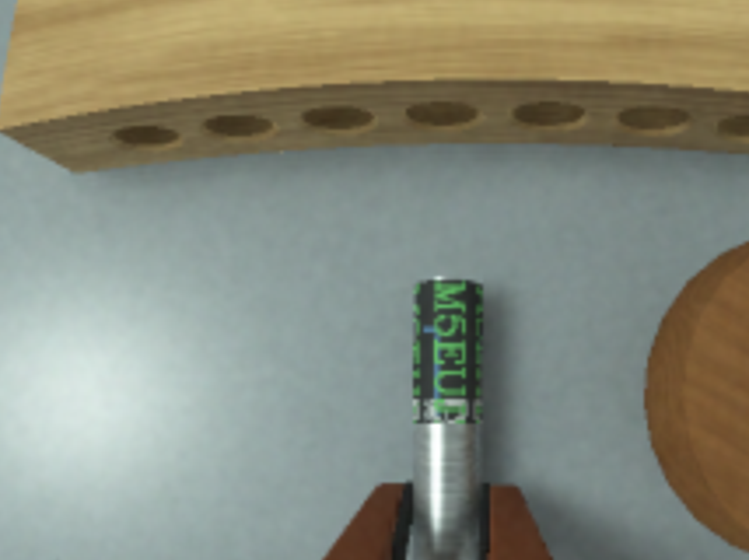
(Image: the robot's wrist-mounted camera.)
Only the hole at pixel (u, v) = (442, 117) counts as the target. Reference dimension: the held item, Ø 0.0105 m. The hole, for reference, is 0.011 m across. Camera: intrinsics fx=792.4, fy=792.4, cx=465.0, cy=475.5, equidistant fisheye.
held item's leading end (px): (448, 283)
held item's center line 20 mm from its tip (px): (447, 412)
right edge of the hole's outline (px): (478, 118)
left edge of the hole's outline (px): (405, 117)
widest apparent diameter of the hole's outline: 73 px
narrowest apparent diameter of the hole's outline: 26 px
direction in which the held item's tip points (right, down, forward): [0.01, -1.00, -0.07]
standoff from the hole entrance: 24 mm
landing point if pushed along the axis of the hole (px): (449, 136)
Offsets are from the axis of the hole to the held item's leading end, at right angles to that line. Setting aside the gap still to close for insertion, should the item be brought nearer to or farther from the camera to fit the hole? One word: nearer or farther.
nearer
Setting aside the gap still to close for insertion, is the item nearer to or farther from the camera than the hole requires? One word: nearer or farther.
farther
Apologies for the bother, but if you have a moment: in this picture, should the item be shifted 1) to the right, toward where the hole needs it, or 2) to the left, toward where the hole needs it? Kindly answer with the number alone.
2
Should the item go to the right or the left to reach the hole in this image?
The left
